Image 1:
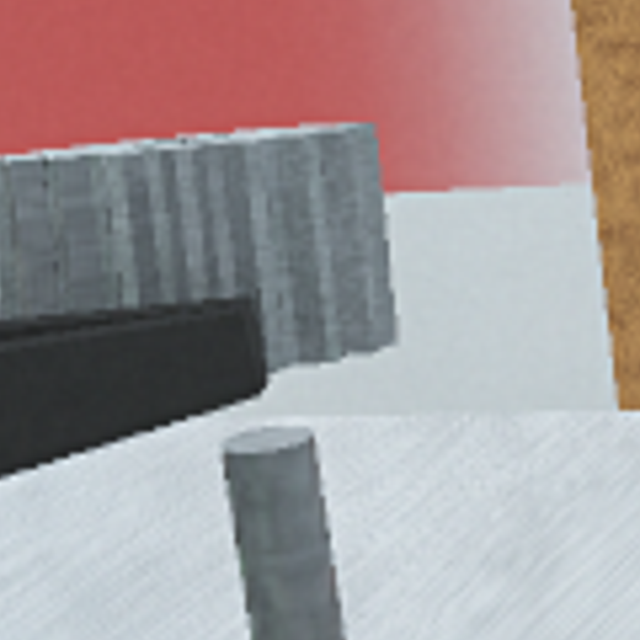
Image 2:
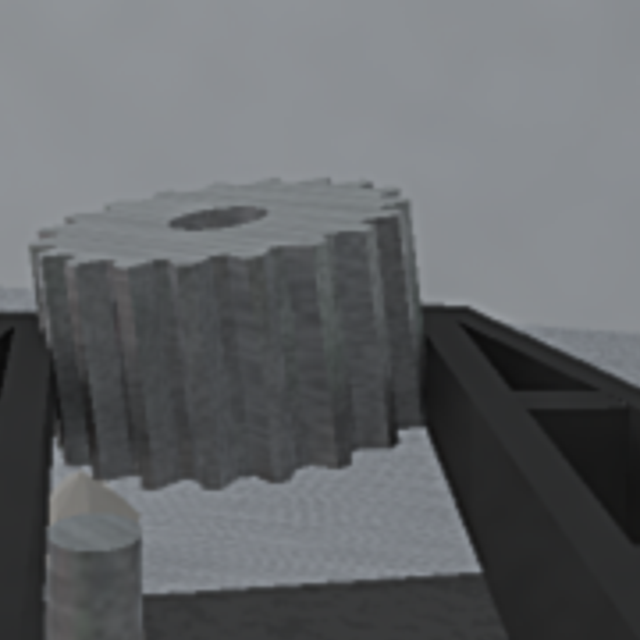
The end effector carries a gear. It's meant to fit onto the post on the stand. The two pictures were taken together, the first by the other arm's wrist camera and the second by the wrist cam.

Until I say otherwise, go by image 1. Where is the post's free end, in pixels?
(267, 438)
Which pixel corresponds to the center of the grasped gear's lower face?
(204, 359)
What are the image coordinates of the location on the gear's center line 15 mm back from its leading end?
(179, 146)
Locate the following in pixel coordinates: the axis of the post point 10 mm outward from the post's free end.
(246, 310)
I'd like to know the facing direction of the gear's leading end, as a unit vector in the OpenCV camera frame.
[0.09, 0.97, 0.21]
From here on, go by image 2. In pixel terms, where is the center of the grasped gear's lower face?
(243, 420)
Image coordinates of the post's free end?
(94, 531)
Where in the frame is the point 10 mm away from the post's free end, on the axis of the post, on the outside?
(93, 403)
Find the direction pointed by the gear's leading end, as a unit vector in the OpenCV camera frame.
[0.12, 0.99, 0.11]
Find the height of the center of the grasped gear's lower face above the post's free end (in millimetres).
9 mm
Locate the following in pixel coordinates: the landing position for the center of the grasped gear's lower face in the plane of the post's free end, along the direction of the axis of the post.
(242, 537)
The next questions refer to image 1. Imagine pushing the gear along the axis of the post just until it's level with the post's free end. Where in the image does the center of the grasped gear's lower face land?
(224, 482)
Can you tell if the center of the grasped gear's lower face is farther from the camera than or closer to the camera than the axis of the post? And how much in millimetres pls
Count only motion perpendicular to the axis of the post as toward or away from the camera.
Closer, 11 mm
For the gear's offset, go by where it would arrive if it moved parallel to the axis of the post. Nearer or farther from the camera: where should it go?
farther
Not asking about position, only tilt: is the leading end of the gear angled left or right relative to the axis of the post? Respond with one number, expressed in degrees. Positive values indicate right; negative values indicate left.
-2
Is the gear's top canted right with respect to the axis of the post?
Yes
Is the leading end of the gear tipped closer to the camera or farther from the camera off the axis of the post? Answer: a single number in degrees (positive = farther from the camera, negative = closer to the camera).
-7
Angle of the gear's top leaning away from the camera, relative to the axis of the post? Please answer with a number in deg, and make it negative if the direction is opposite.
7
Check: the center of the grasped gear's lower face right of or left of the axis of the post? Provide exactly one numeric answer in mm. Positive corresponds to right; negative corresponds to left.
-4
